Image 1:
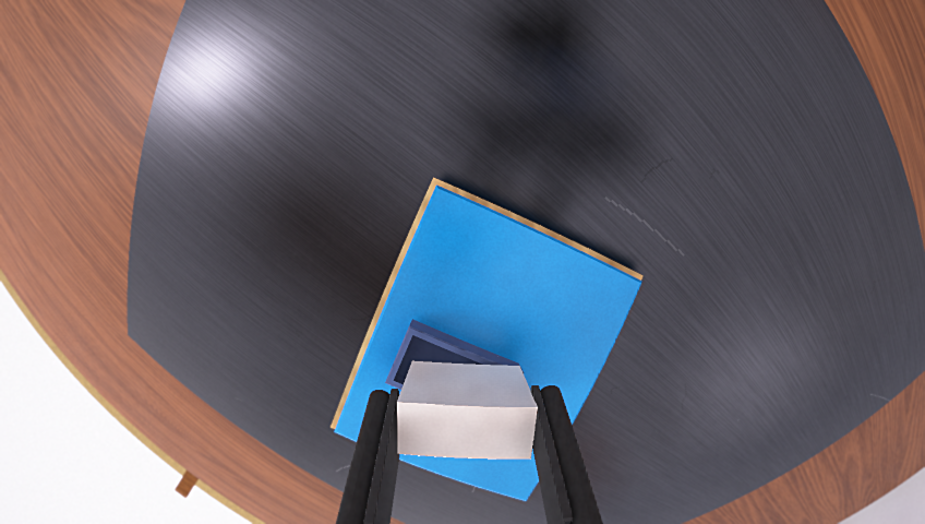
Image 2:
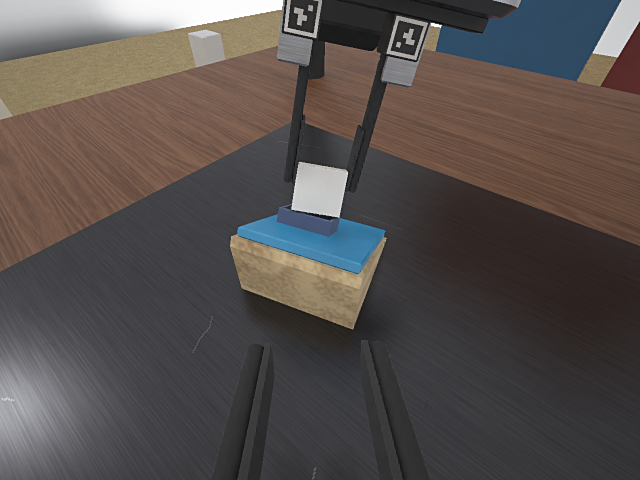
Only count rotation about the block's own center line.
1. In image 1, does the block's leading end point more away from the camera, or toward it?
away

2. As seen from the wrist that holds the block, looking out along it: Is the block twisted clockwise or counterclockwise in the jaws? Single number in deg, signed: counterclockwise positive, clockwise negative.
-4
